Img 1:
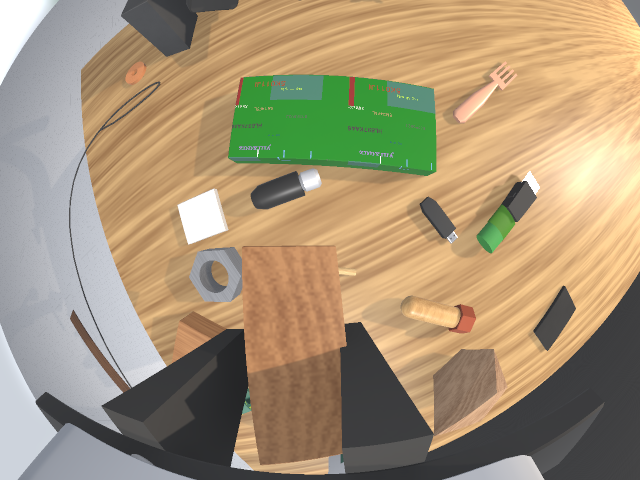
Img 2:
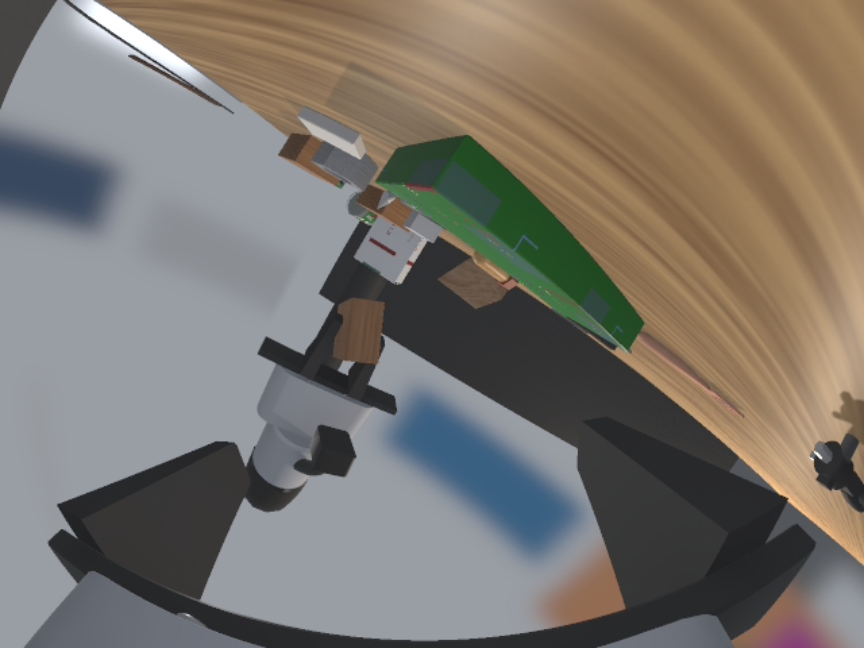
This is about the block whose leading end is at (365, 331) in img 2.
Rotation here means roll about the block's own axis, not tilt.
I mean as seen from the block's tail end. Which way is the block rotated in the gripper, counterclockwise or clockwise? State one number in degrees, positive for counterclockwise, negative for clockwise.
-19
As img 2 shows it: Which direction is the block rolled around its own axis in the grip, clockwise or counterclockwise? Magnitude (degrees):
Counterclockwise, 19°
